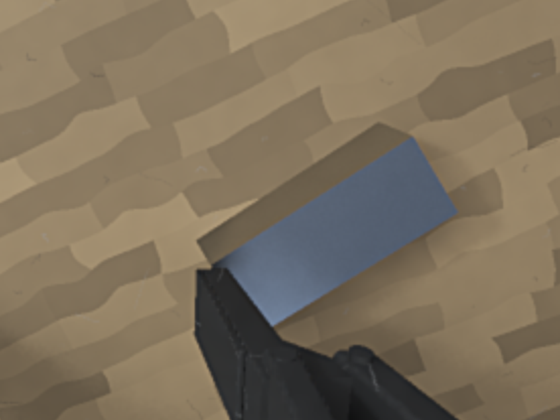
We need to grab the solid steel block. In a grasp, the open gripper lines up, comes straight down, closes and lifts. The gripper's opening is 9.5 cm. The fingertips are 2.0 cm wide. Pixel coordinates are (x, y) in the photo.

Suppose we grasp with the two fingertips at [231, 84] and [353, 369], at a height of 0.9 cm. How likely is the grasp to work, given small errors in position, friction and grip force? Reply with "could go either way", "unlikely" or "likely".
likely
